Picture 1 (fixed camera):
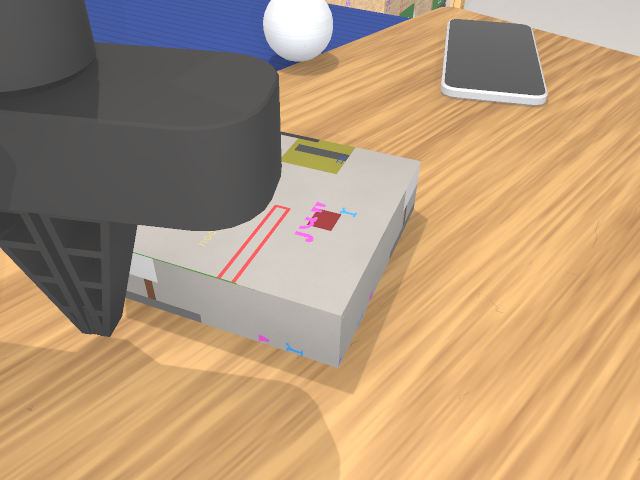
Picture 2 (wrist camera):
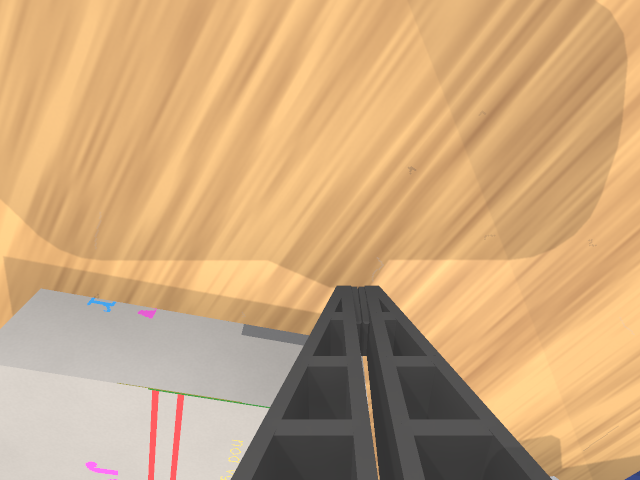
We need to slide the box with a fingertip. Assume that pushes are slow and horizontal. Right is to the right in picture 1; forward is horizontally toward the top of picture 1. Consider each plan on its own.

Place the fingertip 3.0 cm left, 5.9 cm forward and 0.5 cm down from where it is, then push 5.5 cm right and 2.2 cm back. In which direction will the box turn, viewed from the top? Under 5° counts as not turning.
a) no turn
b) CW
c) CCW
c

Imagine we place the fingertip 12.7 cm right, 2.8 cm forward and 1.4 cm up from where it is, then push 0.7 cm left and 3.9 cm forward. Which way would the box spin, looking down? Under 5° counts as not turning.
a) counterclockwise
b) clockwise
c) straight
a

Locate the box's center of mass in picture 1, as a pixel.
(283, 224)

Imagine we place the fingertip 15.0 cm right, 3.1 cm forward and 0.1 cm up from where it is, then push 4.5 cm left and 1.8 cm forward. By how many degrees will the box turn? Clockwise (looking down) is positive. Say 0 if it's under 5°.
0

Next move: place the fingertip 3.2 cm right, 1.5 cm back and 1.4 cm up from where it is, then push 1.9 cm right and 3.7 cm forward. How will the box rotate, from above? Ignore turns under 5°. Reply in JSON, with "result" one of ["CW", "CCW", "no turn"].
{"result": "no turn"}

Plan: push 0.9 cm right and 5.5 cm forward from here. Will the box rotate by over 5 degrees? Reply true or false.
true
